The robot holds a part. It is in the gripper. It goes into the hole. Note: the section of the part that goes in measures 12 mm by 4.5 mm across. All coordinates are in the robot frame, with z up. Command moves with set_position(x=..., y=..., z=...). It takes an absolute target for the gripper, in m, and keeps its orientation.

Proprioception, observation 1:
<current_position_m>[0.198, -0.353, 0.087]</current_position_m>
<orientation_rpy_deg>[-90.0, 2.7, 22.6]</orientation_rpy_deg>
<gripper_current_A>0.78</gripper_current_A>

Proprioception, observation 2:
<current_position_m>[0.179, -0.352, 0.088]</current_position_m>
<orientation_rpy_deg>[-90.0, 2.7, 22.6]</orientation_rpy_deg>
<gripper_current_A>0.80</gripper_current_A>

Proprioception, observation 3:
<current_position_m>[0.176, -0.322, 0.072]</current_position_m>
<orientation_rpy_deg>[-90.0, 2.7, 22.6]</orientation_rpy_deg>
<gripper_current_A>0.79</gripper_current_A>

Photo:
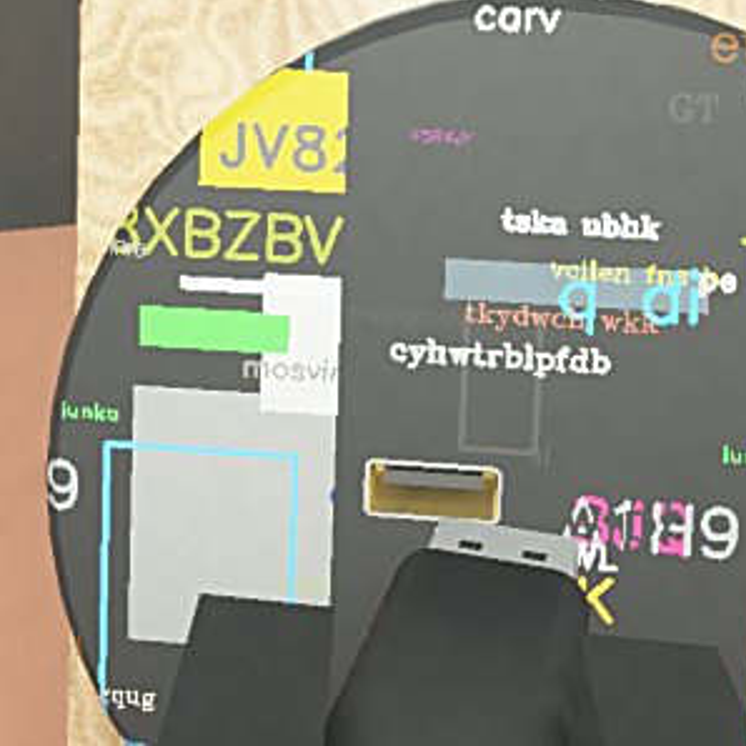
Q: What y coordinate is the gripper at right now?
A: -0.322 m
